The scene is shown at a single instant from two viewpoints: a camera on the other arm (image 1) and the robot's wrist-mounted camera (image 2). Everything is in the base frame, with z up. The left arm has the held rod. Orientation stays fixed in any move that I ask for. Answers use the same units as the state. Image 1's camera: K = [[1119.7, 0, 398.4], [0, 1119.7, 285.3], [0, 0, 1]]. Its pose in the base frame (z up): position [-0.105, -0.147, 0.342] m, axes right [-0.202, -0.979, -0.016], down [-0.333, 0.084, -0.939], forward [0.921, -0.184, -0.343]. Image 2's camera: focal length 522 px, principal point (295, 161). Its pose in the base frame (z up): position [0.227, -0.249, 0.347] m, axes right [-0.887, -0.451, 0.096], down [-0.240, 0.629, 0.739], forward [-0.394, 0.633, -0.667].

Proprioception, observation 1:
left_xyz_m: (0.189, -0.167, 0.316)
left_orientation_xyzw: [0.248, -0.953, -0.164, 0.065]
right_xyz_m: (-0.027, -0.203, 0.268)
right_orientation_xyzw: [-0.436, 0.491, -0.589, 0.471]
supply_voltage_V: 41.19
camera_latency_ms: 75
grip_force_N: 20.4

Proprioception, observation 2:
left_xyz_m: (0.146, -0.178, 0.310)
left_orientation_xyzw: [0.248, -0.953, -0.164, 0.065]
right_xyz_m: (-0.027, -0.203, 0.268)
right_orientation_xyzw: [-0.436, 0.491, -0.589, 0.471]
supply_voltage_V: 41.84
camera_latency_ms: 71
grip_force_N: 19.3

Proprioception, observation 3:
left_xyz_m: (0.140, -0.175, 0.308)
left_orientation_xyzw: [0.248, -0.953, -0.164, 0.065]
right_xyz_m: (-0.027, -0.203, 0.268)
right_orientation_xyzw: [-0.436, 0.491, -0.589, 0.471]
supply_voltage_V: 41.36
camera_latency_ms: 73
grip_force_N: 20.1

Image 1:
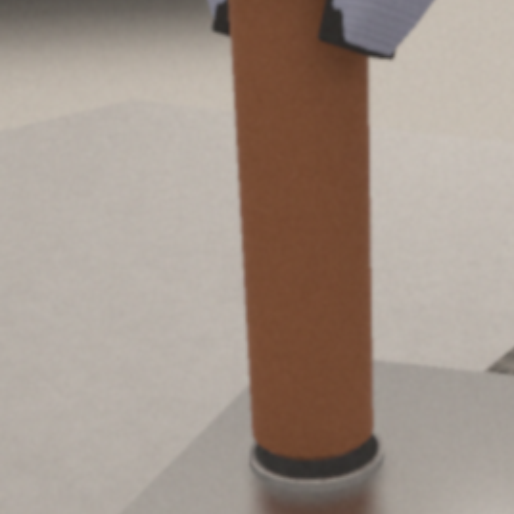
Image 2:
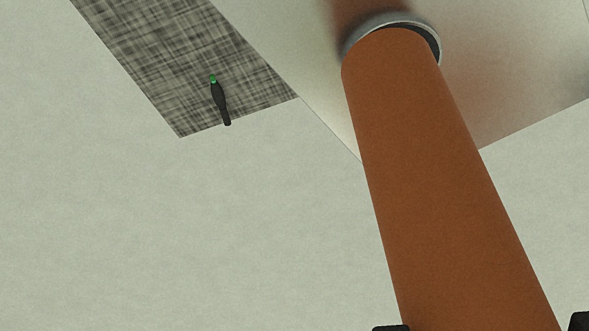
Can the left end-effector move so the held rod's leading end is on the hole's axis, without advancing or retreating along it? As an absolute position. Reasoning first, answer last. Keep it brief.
Now at (0.140, -0.175, 0.308)
Move by (-0.004, 0.000, 0.000)
x: 0.140 - 0.004 = 0.136
y: -0.175 + 0.000 = -0.175
z: 0.308 + 0.000 = 0.308
Answer: (0.136, -0.175, 0.308)
